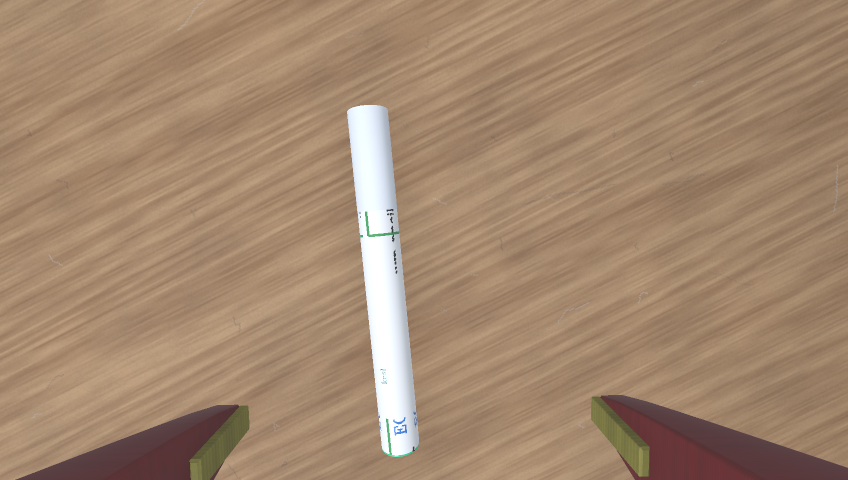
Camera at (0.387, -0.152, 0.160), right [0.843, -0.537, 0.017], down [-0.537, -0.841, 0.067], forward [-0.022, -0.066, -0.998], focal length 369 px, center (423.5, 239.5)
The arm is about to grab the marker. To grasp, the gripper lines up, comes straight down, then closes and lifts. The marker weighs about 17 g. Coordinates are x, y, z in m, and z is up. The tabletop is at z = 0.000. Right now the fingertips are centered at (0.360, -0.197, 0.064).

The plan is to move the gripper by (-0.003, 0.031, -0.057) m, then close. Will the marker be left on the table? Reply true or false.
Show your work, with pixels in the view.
Open fingertips: (262, 284) and (482, 280)
Their height above the table: 0.008 m
Way in: clear.
The fingers overlap it by 0.008 m from their tips.
Width at the pads: 0.015 m
Once gripped, the pads press on it about 5° from head-on.
Weight: about 17 g
Center of mass: (384, 282), 0.000 m horizontally from the middle of where it's gripped
The pads can hold that.
Answer: false

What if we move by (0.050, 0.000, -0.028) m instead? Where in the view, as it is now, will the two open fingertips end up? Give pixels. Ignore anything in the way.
(411, 293) and (677, 287)

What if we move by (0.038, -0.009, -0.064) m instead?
(398, 307) and (605, 303)

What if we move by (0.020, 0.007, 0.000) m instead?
(296, 354) and (639, 346)
